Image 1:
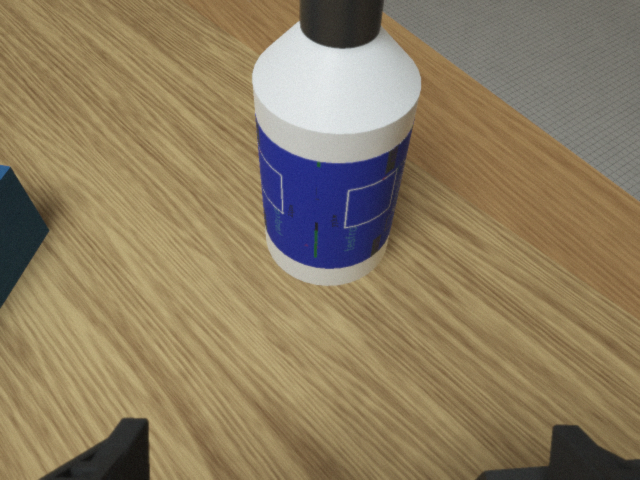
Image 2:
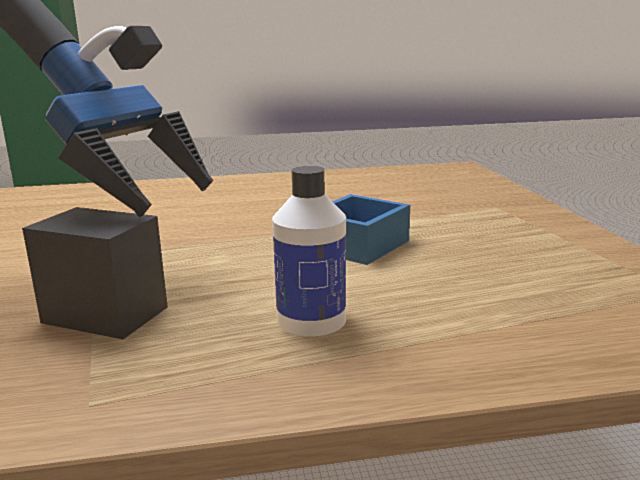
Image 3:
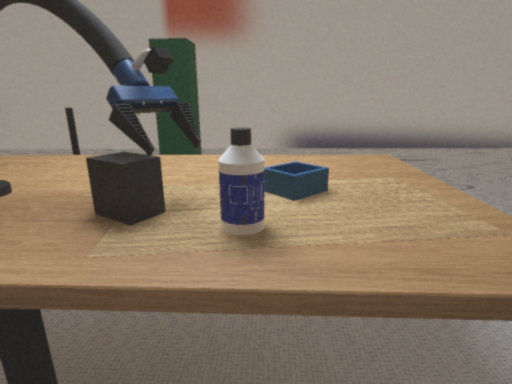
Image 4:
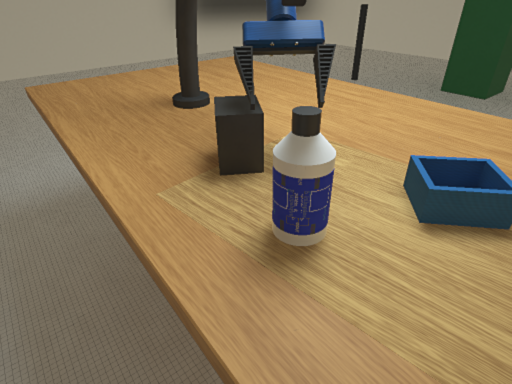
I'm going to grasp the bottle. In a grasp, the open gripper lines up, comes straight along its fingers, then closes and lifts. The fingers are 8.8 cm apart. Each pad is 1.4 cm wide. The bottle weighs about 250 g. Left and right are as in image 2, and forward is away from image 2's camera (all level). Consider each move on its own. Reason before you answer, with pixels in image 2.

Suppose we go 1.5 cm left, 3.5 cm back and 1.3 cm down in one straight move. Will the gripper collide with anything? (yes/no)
Path of the gripper's tip: (178, 197) to (154, 222)
Height above the table: 10.2 cm to 8.9 cm
After 1.0 cm, a finger hits the box at (136, 222).
Answer: yes

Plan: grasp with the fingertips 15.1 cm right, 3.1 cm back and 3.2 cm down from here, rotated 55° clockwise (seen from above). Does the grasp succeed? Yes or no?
Open fingertips: (290, 241) and (383, 234)
Their height above the table: 7.0 cm
Way in: a finger hits the bottle at (288, 223).
Answer: No

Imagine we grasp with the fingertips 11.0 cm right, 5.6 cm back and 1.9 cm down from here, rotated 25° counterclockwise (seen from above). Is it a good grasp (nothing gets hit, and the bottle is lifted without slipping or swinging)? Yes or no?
Open fingertips: (288, 251) and (293, 218)
Their height above the table: 8.3 cm
Way in: clear.
The fingers overlap it by 2.3 cm from their tips.
Width at the pads: 5.8 cm
Once gripped, the pads press on it about 20° from head-on.
Weight: about 250 g
Center of mass: (310, 261)
The pads can hold that.
Answer: Yes

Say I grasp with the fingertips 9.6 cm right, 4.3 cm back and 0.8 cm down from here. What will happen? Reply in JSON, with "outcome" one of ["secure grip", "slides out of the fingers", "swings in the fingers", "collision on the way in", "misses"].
Open fingertips: (249, 232) and (299, 205)
Their height above the table: 9.4 cm
Way in: clear.
The fingers overlap it by 0.2 cm from their tips.
They meet a corner or a slope.
That's too steep for friction to hold.
Answer: {"outcome": "slides out of the fingers"}

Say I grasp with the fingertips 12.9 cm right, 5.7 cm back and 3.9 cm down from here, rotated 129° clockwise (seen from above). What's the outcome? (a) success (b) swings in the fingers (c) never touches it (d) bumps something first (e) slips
Open fingertips: (294, 239) and (335, 271)
Their height above the table: 6.3 cm
Way in: clear.
The fingers overlap it by 4.5 cm from their tips.
Width at the pads: 6.2 cm
Once gripped, the pads press on it head-on.
Weight: about 250 g
Center of mass: (310, 261)
The pads can hold that.
Answer: a
